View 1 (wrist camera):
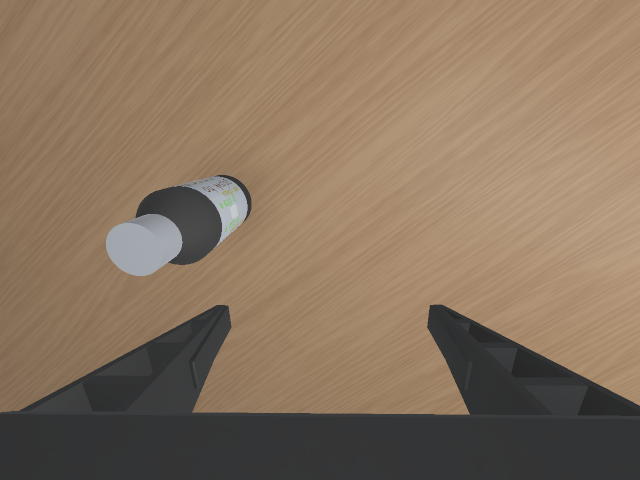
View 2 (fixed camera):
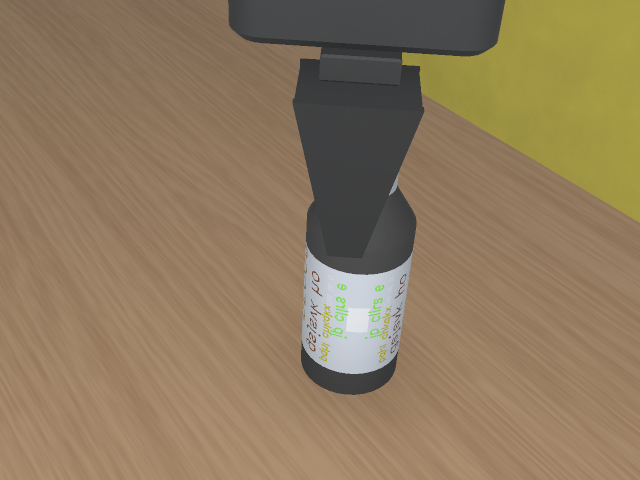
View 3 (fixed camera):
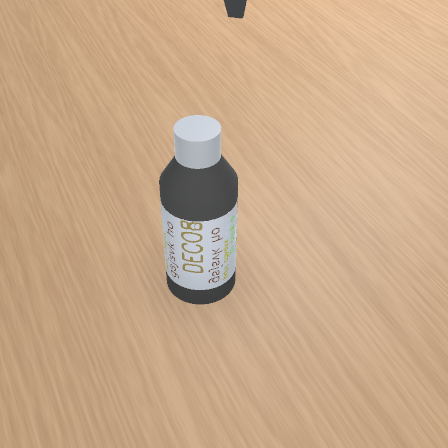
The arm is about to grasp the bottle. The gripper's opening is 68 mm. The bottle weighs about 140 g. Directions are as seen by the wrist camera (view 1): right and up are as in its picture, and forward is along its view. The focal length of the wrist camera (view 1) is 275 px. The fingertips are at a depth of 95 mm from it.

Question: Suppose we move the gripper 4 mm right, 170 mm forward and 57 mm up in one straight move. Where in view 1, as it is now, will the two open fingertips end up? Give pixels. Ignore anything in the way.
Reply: (291, 208) and (362, 207)

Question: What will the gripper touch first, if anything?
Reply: The table
